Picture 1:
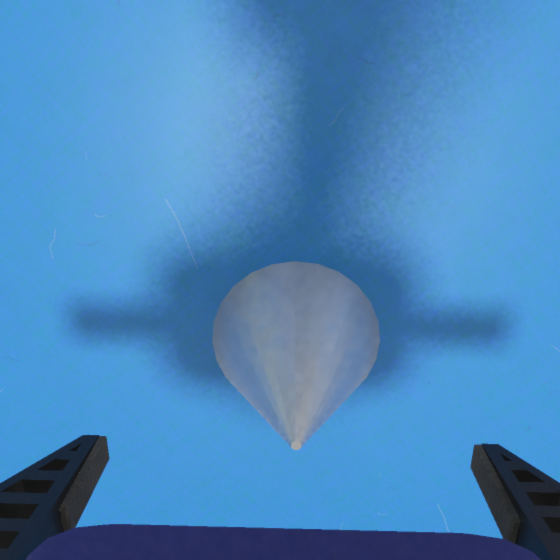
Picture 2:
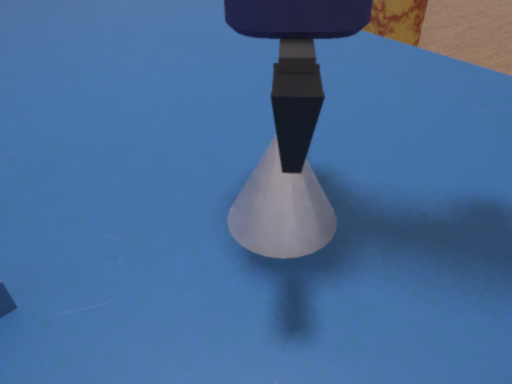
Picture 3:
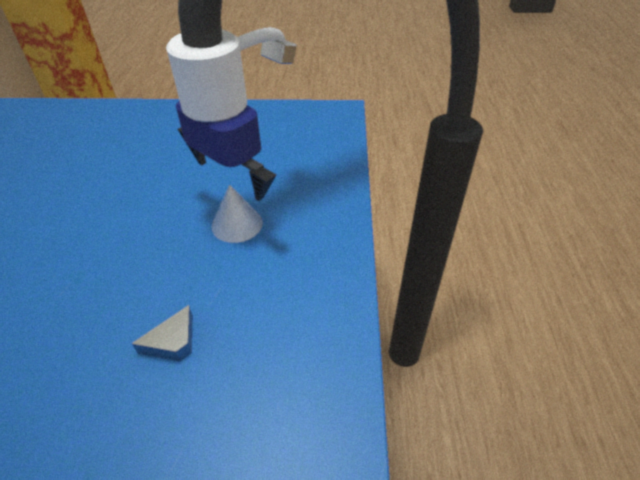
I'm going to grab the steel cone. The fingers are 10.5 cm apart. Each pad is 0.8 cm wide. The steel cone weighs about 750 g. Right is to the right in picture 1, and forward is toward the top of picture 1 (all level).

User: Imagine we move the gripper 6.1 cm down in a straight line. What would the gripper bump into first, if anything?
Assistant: The steel cone
